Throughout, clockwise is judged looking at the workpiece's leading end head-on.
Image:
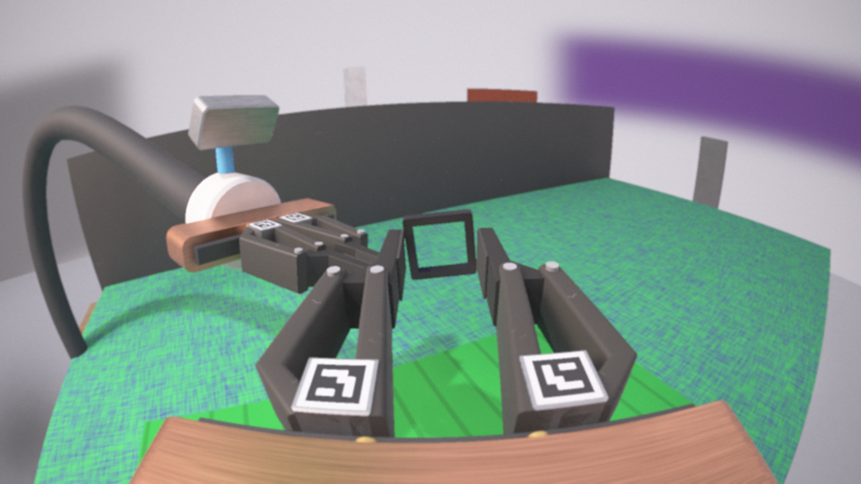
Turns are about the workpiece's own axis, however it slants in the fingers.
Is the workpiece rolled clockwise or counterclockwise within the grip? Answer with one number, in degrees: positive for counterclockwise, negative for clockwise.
-5
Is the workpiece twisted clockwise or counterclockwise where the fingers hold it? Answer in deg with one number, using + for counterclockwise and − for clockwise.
-5
